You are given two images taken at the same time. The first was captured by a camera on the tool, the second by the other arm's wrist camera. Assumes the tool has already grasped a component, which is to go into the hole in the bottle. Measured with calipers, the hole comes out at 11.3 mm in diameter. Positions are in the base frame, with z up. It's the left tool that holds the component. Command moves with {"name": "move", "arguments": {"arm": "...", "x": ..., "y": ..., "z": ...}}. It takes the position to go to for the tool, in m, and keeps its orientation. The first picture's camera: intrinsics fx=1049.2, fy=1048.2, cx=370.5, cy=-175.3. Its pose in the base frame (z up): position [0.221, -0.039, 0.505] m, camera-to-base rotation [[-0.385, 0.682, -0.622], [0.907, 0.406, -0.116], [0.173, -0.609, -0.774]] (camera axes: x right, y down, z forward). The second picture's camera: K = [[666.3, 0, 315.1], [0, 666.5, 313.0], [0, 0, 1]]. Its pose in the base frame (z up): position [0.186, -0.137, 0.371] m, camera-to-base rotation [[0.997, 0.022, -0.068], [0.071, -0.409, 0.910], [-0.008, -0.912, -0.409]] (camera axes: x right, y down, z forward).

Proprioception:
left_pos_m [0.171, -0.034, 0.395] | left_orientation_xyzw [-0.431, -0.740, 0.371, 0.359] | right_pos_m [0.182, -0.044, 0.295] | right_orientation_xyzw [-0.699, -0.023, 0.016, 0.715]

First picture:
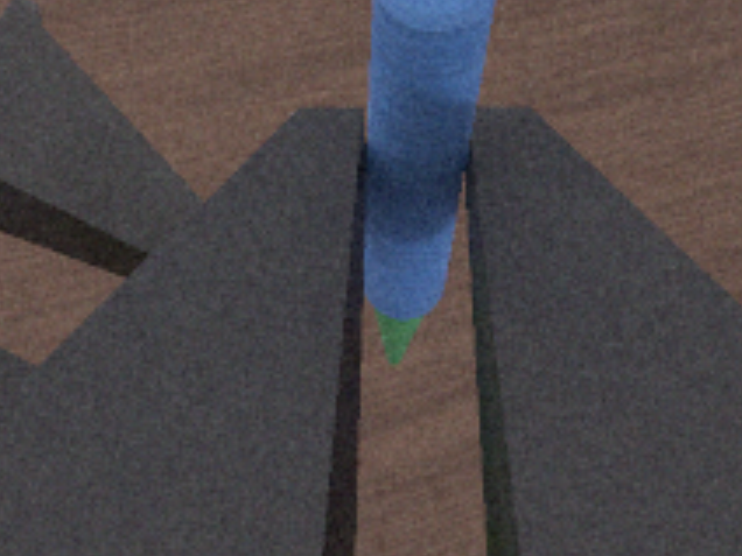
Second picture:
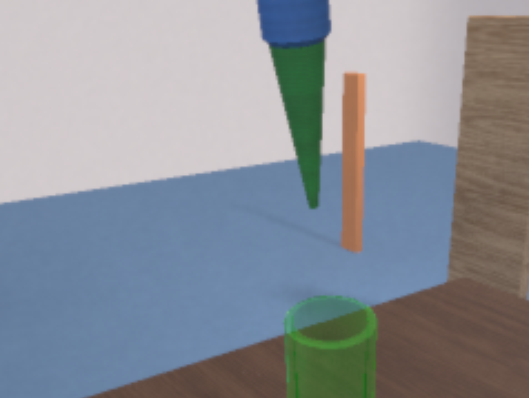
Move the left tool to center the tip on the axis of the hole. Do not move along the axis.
{"name": "move", "arguments": {"arm": "left", "x": 0.175, "y": -0.060, "z": 0.391}}

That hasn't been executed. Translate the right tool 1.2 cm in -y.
{"name": "move", "arguments": {"arm": "right", "x": 0.182, "y": -0.056, "z": 0.295}}

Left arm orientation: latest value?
[-0.431, -0.740, 0.371, 0.359]
